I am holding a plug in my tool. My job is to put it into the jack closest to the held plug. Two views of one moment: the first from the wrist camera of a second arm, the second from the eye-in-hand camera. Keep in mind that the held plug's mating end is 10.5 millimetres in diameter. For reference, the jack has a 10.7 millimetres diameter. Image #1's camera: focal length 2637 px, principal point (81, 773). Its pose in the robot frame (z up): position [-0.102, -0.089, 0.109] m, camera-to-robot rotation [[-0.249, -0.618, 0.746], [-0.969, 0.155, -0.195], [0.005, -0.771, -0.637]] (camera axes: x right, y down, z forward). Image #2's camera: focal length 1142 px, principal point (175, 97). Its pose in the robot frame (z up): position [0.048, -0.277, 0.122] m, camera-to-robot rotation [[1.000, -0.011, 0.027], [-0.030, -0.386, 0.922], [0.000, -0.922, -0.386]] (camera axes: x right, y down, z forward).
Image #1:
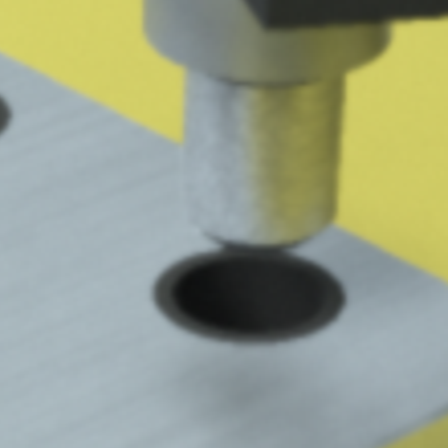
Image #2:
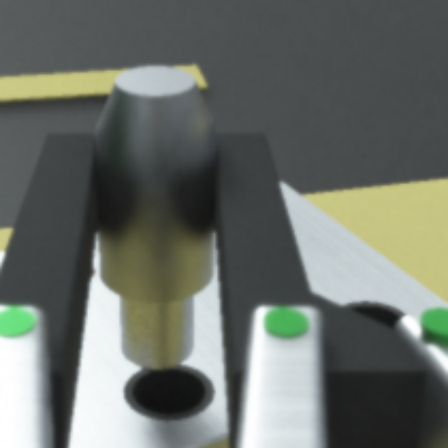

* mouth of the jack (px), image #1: (248, 295)
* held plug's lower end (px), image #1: (258, 227)
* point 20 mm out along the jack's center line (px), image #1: (263, 19)
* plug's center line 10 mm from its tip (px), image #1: (264, 87)
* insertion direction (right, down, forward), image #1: [0.00, 0.77, 0.64]
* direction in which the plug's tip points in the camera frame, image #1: [0.00, 0.77, 0.64]
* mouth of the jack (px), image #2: (169, 391)
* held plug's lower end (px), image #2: (157, 355)
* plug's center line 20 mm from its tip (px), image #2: (156, 233)
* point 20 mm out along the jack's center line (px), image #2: (168, 272)
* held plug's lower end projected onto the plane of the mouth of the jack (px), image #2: (157, 390)
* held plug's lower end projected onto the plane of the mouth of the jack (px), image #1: (254, 307)

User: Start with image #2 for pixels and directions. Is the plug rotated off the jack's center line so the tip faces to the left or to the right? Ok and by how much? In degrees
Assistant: 0°

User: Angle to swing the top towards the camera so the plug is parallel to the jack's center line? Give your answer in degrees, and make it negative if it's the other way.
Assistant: 0

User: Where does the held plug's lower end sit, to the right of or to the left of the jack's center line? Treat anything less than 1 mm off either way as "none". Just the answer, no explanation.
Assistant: left

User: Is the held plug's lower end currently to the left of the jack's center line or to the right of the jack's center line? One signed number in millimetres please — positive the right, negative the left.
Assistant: -2
